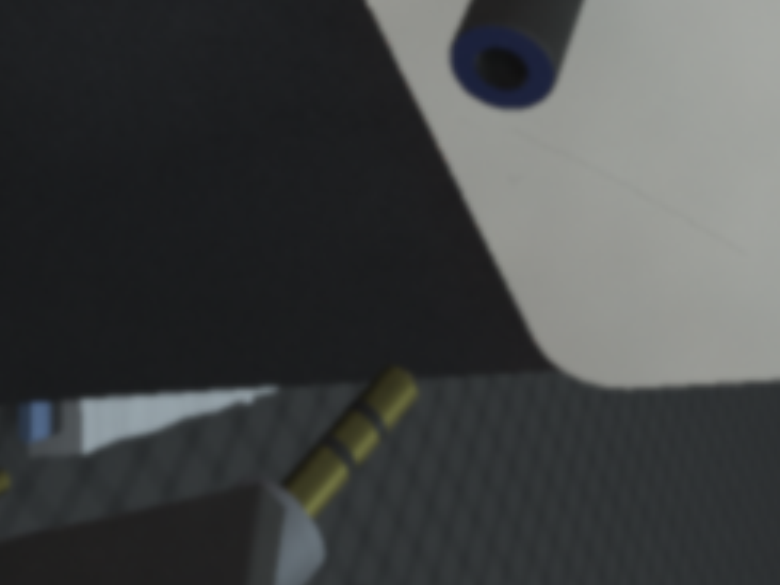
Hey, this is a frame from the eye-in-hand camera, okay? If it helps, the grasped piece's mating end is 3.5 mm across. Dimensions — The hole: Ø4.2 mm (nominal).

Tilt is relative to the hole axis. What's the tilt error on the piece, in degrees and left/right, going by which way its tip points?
19.1° right
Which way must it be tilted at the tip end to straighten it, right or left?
left
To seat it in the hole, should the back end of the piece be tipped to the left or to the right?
right
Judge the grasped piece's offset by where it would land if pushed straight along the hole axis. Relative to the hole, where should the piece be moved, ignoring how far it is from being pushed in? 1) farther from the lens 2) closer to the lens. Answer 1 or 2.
2
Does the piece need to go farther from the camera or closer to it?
Closer to the camera, by 23.8 mm.
